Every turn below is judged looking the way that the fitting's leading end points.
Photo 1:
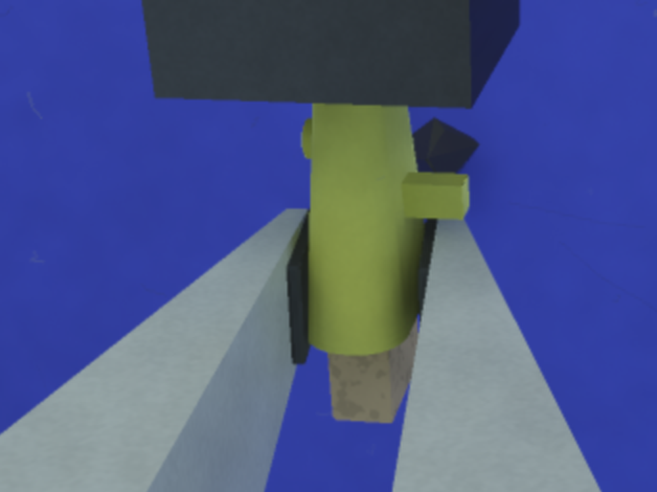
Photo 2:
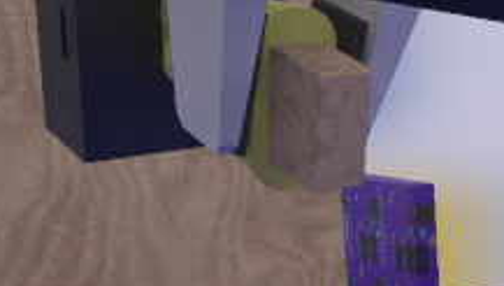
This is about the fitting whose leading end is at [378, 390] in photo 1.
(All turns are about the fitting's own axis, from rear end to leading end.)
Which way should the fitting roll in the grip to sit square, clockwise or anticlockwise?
Anticlockwise
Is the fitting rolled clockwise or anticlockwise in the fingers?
Clockwise
